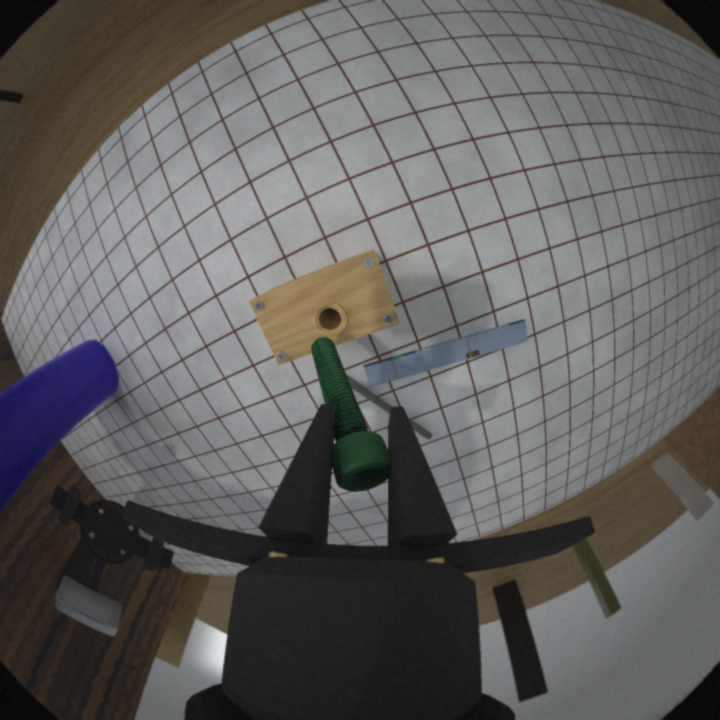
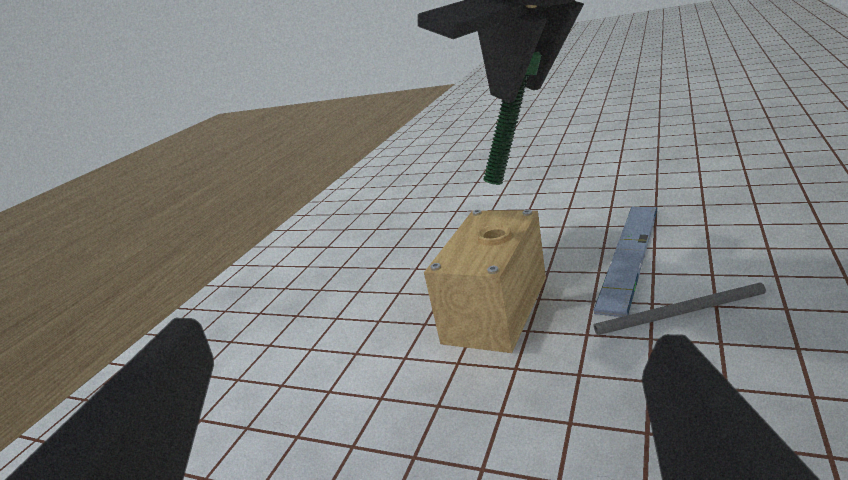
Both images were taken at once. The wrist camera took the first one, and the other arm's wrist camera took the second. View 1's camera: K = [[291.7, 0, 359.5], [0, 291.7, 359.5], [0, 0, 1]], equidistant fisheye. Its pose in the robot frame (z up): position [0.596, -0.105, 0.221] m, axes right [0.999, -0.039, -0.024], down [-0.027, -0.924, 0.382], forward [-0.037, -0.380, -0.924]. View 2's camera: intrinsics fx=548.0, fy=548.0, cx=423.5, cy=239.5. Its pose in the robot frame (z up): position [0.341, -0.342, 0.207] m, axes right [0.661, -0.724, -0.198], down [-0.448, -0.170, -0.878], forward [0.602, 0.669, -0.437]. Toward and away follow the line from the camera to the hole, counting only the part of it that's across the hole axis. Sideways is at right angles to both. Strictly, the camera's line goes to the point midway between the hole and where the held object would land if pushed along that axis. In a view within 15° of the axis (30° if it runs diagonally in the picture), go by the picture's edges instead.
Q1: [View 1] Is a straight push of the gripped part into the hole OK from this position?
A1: No. Tilt the gripped part's rear end 21° left and 5° to the near side, pivoting on its tip. Move the gripped part 2.6 mm left and 4.0 mm to the near side. Then push it straight in.
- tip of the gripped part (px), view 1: [322, 347]
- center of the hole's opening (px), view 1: [329, 320]
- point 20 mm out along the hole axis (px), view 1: [324, 329]
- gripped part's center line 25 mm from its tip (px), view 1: [333, 379]
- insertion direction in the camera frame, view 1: [0.02, -0.38, 0.92]
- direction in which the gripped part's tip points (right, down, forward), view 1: [-0.27, -0.57, 0.78]
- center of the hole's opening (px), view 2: [493, 231]
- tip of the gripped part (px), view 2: [492, 181]
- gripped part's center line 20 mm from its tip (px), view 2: [500, 148]
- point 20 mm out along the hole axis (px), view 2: [489, 201]
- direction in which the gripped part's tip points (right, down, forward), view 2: [-0.18, 0.90, 0.39]
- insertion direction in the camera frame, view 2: [0.20, 0.88, 0.44]
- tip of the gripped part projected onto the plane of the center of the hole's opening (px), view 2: [500, 232]
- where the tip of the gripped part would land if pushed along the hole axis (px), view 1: [330, 327]
